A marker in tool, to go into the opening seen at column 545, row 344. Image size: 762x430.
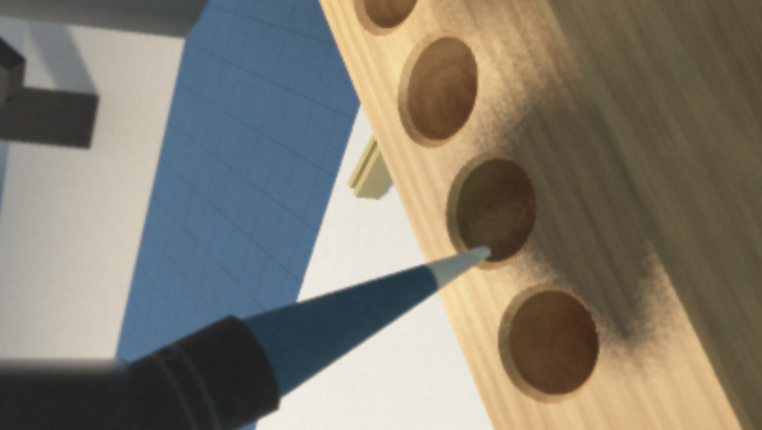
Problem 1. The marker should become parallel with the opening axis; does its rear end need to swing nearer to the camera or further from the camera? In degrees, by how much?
13° nearer
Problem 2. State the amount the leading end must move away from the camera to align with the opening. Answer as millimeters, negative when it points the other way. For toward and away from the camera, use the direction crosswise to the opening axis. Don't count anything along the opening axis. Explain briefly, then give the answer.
Leading end at [486, 250], opening at [545, 344]
Gap along the axis ≈ 15.6 mm
Pushed straight in, it lands at [590, 235]
Its miss has a component of 57.6 px nearer to the camera
Scale that way ≈ 6.57 px/mm
Offset = 57.6 / 6.57 = 8.8 mm
Answer: 8.8
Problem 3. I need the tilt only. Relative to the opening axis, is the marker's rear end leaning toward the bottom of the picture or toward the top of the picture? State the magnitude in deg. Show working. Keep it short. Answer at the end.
Leading end at [486, 250]
30 mm back along its center line: [265, 357]
If it were straight, that would be at [269, 283]
The difference has a component of 70.7 px toward the bottom of the picture
At about 8.33 px/mm, that's 70.7 / 8.33 = 8.5 mm
Its rear end leans asin(8.5 / 30) = 16° that way, so its leading end points toward the top of the picture
Answer: 16° down
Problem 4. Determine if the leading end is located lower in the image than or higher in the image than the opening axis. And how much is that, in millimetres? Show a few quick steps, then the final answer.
Leading end at [486, 250], opening at [545, 344]
Gap along the axis ≈ 15.6 mm
Pushed straight in, it lands at [590, 235]
Its miss has a component of 100.2 px toward the top of the picture
Scale that way ≈ 7.6 px/mm
Offset = 100.2 / 7.6 = 13.2 mm
Answer: 13.2 mm higher
